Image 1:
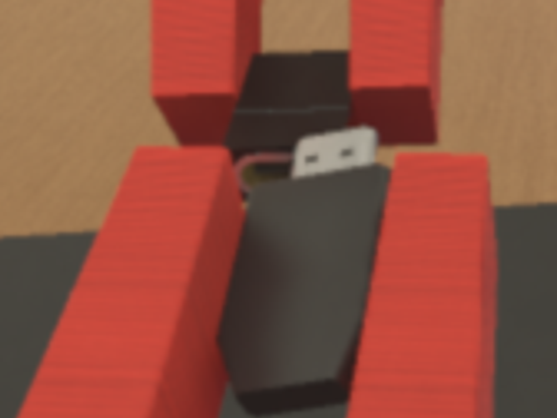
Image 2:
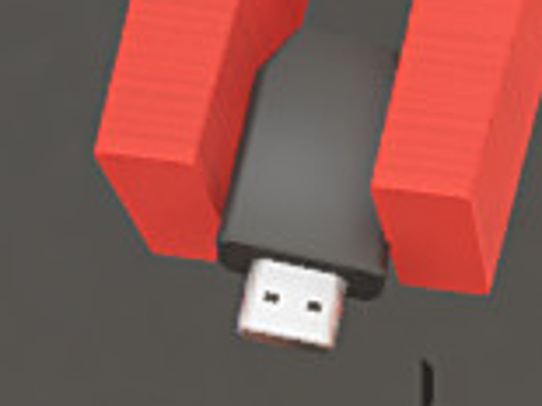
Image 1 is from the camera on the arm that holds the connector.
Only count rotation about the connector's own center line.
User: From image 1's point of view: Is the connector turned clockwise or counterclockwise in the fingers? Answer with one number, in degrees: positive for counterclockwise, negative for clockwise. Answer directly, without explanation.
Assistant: +14

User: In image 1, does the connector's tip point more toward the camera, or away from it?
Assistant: Away

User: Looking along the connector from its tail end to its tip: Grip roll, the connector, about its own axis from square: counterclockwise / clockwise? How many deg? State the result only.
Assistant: Counterclockwise, 14°
